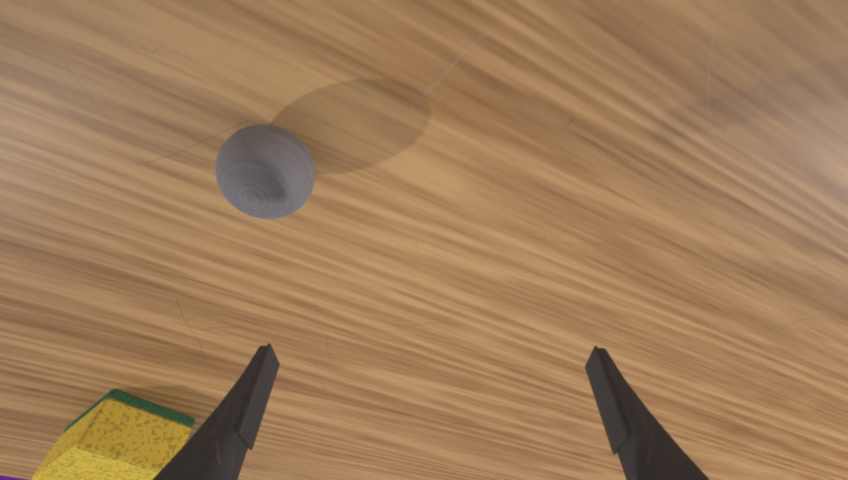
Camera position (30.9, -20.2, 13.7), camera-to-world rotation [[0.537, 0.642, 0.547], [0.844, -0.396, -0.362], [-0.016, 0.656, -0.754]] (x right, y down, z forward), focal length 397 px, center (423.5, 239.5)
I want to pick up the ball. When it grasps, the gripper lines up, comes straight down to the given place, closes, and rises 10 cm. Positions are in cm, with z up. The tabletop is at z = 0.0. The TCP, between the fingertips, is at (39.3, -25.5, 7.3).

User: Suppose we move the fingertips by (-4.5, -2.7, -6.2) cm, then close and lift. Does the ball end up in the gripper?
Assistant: Yes.

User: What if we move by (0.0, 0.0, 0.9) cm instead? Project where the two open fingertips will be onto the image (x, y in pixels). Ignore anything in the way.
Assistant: (266, 381) and (598, 384)

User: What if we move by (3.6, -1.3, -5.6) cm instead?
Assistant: (351, 293) and (549, 294)

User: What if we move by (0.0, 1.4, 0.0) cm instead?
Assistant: (312, 338) and (641, 341)

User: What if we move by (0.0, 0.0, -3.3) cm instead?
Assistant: (303, 271) and (560, 272)

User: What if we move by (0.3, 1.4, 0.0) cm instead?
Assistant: (320, 344) and (644, 347)

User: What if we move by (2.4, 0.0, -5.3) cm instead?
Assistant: (354, 272) and (569, 272)

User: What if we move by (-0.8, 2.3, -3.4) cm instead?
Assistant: (338, 227) and (620, 227)
